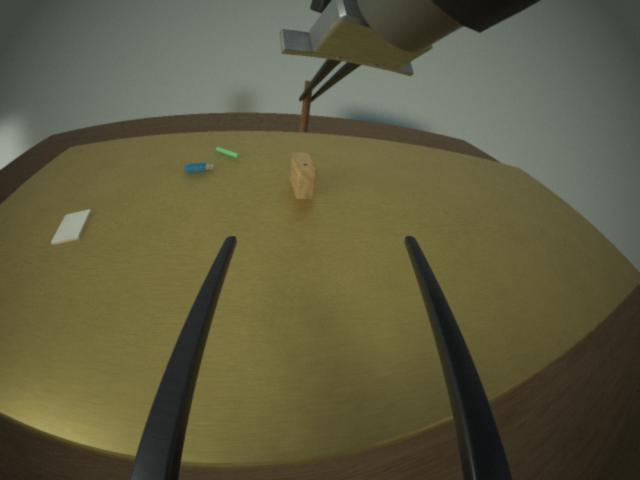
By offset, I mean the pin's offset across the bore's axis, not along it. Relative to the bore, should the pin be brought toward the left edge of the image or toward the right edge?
It should be brought toward the right edge.
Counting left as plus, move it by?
-9 mm
